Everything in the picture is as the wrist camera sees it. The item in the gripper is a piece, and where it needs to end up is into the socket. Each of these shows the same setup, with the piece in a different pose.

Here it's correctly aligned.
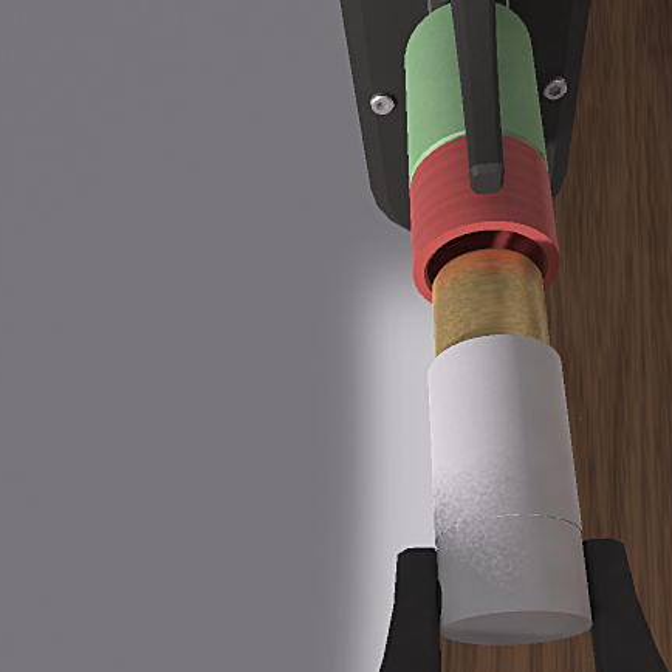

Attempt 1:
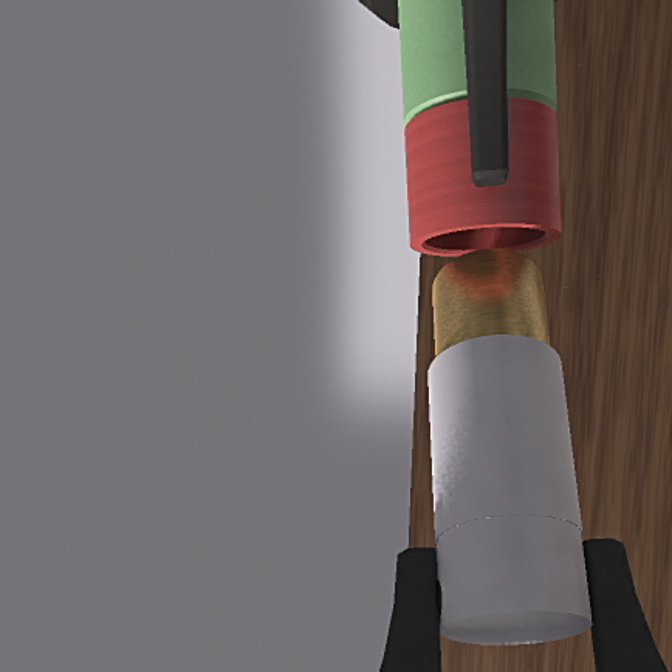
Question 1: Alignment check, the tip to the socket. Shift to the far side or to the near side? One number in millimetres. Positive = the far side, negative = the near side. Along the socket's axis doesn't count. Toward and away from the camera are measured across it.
-2.1
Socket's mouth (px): (484, 241)
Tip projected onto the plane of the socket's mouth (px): (485, 244)

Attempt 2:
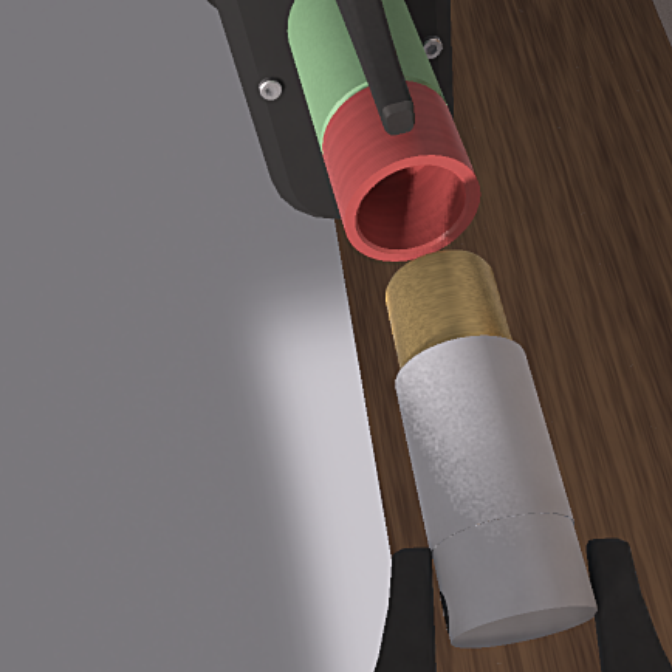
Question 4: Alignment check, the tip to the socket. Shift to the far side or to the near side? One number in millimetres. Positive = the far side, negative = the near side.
+0.1
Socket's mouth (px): (412, 212)
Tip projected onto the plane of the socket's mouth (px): (412, 211)

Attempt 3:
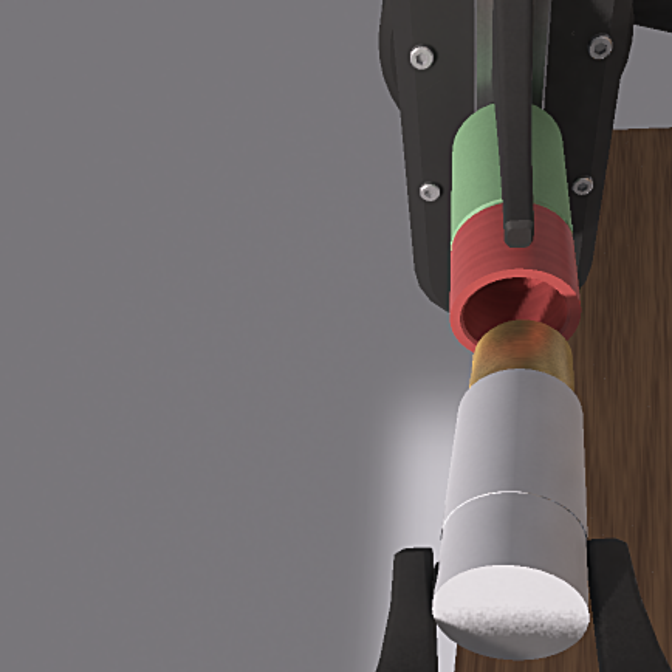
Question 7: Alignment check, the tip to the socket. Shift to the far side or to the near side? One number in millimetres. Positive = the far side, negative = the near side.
-1.7
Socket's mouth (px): (514, 318)
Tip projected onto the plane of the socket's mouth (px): (520, 324)

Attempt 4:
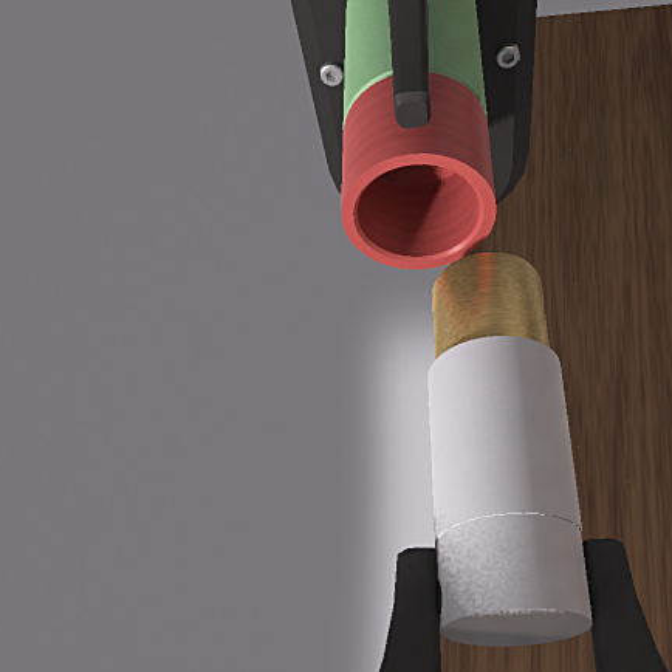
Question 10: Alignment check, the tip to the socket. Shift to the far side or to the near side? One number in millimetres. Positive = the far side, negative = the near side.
-11.8
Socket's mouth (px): (418, 216)
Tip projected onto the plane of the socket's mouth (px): (484, 262)
